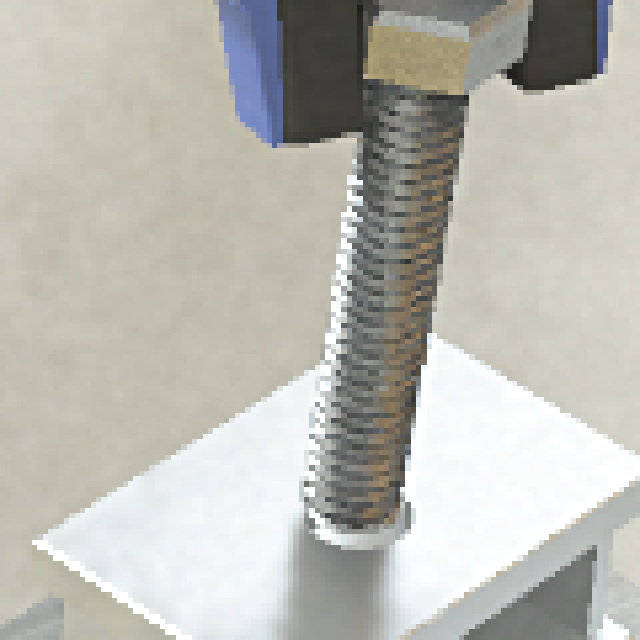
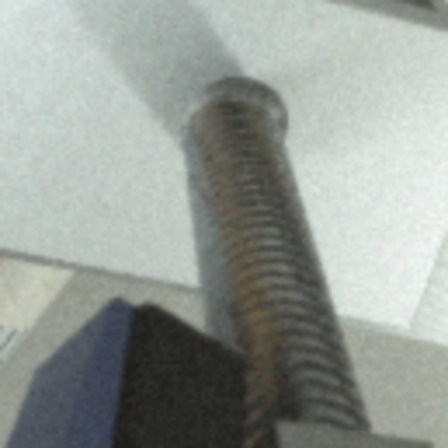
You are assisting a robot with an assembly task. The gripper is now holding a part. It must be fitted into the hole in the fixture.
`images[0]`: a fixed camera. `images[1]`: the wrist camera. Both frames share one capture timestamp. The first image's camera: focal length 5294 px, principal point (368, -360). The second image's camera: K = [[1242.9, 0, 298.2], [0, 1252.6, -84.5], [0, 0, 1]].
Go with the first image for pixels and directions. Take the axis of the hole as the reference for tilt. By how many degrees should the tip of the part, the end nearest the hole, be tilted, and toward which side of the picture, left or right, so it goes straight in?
3.0° to the right
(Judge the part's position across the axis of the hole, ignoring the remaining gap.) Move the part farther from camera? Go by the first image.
No
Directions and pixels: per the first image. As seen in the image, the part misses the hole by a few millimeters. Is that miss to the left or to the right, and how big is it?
To the left, 1 mm
